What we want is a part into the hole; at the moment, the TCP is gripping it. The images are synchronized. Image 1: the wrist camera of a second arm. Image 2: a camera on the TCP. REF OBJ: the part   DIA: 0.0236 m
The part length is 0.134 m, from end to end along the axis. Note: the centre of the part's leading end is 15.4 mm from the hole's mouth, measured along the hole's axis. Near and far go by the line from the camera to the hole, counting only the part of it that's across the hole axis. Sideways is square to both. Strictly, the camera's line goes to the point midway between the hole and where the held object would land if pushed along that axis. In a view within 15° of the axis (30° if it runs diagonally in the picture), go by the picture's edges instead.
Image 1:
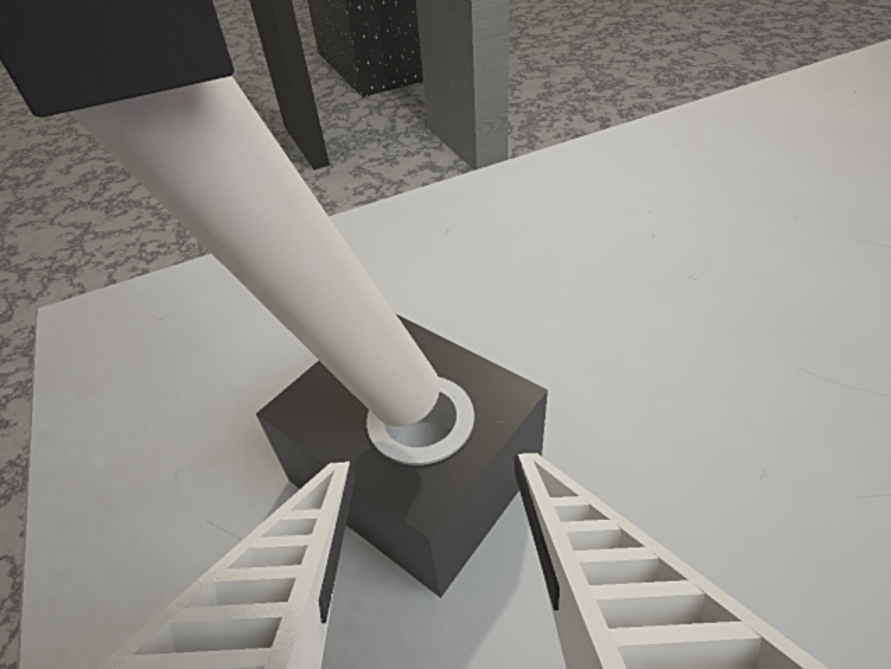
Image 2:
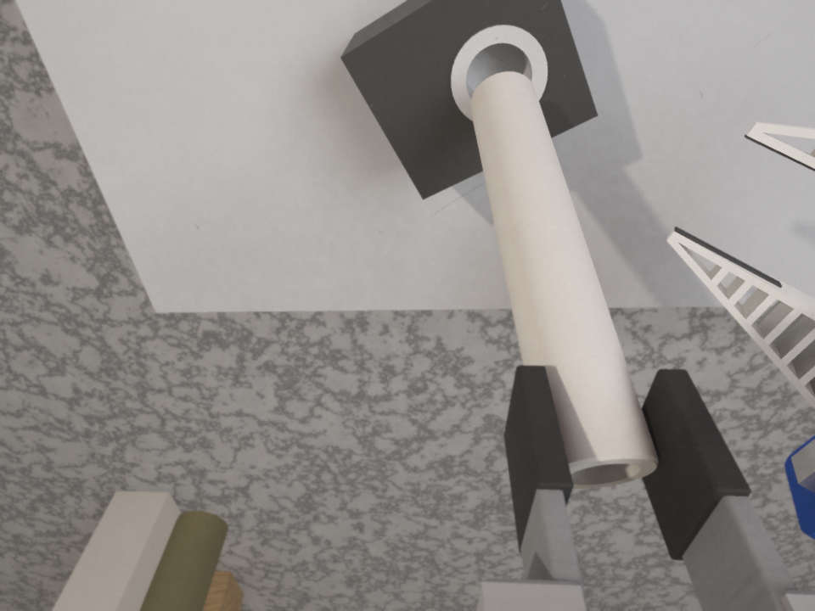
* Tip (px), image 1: (404, 392)
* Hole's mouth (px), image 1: (420, 416)
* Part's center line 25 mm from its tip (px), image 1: (373, 354)
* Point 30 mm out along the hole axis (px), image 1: (410, 356)
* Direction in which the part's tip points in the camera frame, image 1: [0.30, 0.51, 0.80]
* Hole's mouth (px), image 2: (498, 79)
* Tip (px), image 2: (502, 101)
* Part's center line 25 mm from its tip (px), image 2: (514, 146)
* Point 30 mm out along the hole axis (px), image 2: (507, 103)
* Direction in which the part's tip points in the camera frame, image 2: [-0.06, -0.83, 0.56]
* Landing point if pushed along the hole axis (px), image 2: (498, 89)
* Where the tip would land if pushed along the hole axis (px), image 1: (409, 420)
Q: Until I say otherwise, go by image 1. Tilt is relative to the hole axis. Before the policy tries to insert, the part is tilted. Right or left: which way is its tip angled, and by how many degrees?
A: Right, 15.7 degrees
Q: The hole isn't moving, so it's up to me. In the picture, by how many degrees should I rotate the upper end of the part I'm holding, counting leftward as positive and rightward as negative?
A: -15.7°
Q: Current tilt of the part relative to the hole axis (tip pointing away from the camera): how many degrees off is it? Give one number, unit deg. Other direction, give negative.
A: +9.7
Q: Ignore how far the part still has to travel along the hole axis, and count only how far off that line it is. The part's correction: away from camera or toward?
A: Away from the camera.
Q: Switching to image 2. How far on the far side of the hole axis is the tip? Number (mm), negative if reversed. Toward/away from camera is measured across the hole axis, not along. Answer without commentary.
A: +3.6
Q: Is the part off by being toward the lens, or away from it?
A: Away from the lens, 3.6 mm.
